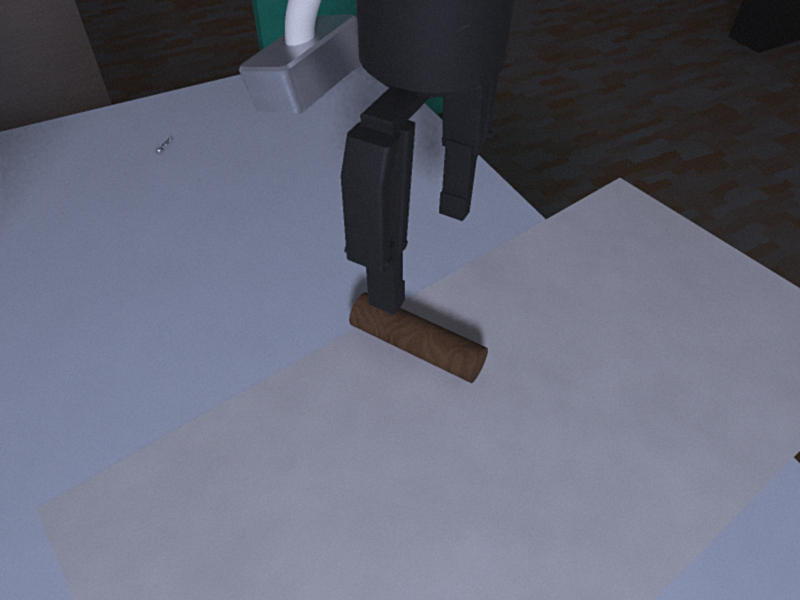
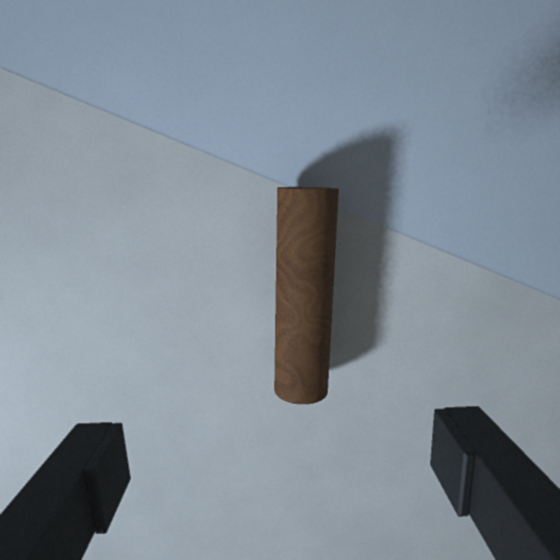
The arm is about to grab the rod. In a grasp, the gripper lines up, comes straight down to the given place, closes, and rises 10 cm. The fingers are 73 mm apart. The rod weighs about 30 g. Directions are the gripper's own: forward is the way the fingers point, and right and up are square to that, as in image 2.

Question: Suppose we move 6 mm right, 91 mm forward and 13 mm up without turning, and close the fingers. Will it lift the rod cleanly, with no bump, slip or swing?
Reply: Yes.

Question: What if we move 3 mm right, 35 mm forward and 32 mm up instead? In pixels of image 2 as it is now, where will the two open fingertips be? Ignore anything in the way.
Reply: (163, 283) and (405, 273)

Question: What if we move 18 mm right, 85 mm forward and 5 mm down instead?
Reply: (233, 330) and (396, 324)

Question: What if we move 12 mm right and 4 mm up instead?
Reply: (175, 431) and (481, 418)
